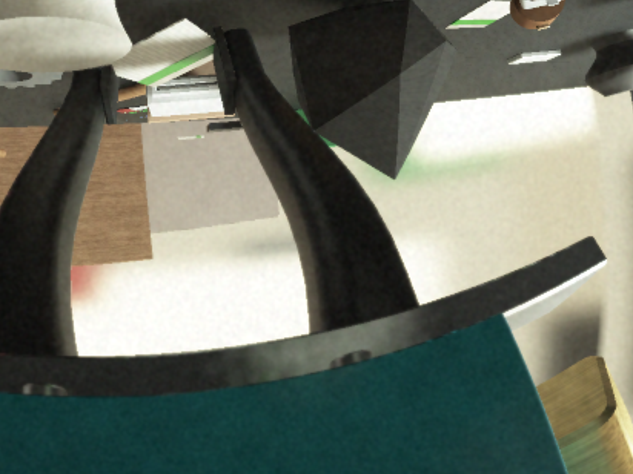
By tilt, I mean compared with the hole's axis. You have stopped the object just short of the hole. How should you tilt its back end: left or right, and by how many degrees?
Right, 24°

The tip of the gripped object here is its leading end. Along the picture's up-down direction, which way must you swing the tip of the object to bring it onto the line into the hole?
Downward

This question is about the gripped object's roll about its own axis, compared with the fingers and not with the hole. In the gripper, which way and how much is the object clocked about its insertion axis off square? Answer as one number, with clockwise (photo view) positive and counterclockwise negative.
-16°

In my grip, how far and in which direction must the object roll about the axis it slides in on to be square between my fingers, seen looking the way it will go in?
16° clockwise

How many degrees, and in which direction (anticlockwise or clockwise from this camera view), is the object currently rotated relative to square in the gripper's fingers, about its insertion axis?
16°, anticlockwise

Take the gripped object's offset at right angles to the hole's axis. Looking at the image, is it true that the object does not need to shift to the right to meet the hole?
No

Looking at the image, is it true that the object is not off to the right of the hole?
Yes

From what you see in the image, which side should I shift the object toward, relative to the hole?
The right

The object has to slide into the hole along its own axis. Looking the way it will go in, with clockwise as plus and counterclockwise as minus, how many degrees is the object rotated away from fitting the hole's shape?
-15°

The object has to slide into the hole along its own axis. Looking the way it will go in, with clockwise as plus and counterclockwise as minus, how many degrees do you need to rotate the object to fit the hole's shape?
+15°

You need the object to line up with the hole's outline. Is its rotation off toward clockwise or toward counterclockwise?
It's off toward counterclockwise.
